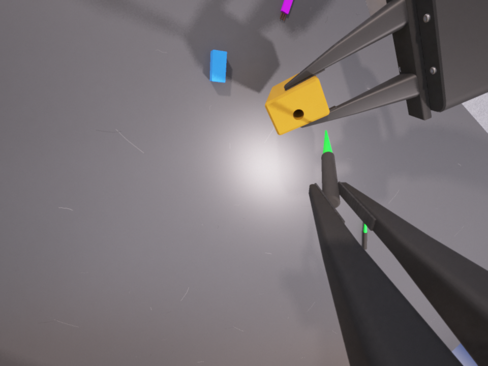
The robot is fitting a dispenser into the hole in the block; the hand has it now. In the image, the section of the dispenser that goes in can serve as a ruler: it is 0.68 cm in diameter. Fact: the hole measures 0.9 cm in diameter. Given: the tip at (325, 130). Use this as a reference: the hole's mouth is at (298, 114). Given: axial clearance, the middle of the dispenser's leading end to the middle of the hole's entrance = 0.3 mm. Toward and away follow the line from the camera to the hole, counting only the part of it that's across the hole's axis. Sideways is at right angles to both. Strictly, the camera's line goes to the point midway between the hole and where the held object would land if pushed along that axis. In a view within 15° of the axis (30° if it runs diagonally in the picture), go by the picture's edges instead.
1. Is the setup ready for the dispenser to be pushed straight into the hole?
Not yet. Swing the dispenser's rear end 6° to the right, pivoting on its tip. Shift the dispenser 17.5 mm to the left and 20.9 mm toward the viewer. Then push it straight in.
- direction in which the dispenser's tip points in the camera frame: [0.26, -0.55, 0.79]
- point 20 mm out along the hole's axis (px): (299, 121)
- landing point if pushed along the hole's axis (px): (325, 130)
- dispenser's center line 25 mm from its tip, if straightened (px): (330, 141)
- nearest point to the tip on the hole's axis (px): (298, 114)
